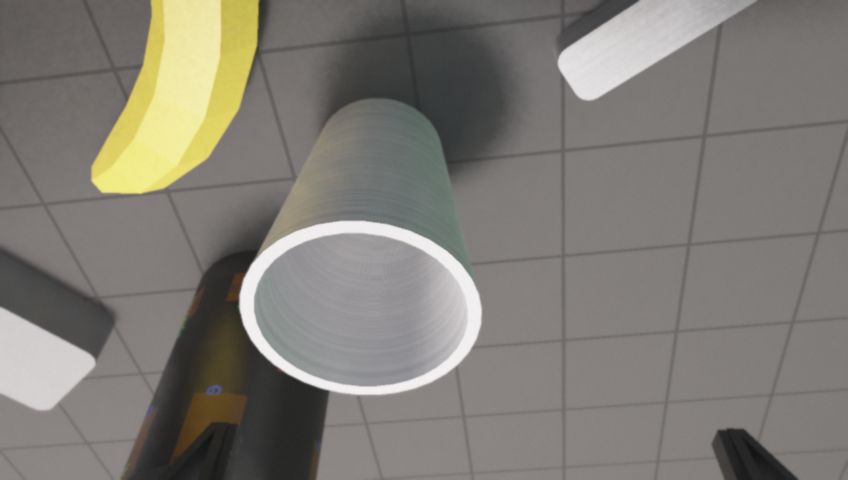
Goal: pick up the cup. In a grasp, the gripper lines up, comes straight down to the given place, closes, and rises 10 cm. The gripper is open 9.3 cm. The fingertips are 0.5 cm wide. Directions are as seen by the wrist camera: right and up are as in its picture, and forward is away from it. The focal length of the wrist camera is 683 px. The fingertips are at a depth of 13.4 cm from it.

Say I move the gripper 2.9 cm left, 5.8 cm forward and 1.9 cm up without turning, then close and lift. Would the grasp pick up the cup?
Yes

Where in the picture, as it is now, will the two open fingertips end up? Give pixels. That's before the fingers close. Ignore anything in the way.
(193, 305) and (522, 309)

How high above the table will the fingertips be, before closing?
8.3 cm
